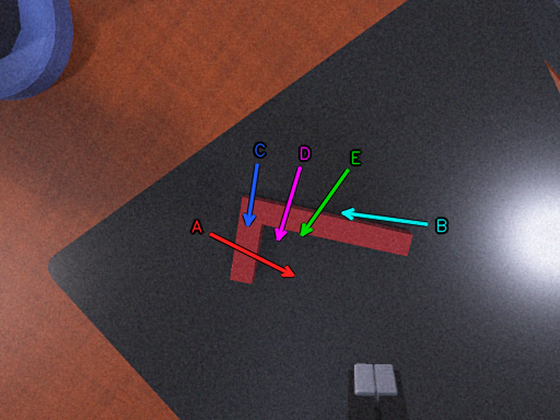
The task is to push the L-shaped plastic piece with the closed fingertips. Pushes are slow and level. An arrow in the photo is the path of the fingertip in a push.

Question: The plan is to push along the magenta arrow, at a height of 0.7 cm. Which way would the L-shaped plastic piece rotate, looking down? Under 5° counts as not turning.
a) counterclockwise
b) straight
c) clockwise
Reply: a
